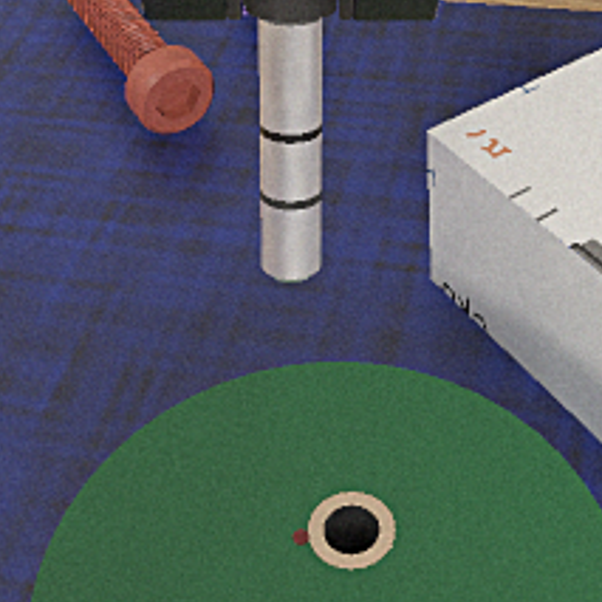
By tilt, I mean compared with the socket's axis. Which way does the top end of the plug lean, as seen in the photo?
Right
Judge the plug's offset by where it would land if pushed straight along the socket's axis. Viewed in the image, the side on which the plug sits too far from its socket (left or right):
Left
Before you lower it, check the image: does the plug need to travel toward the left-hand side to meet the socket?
No
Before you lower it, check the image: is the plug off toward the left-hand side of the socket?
Yes
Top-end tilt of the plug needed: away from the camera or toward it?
The top end needs tilting 13° toward the camera.
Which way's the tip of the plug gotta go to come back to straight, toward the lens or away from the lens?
Away
